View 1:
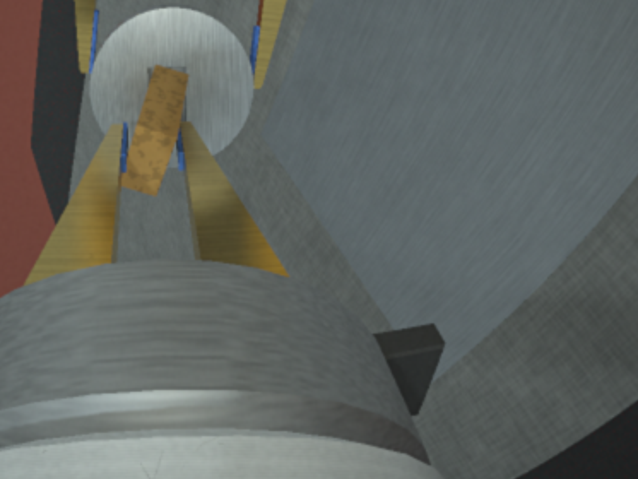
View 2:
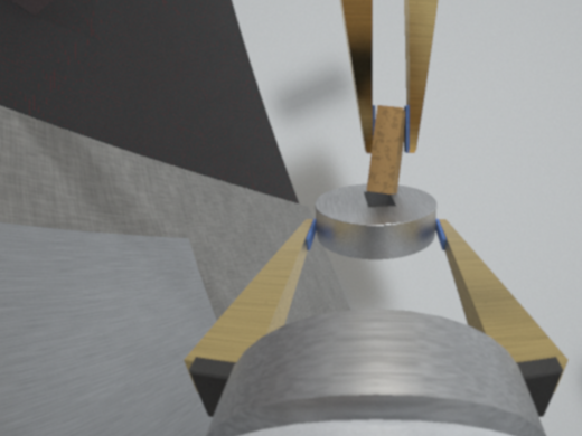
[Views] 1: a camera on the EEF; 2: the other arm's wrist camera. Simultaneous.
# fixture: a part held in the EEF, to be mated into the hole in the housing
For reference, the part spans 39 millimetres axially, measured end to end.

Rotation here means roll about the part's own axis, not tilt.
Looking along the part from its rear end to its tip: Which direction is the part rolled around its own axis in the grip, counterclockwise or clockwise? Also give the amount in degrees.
Clockwise, 17 degrees
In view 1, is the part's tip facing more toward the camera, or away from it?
Away
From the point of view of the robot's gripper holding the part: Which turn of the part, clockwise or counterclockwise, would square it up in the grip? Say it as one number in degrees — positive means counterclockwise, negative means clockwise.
17
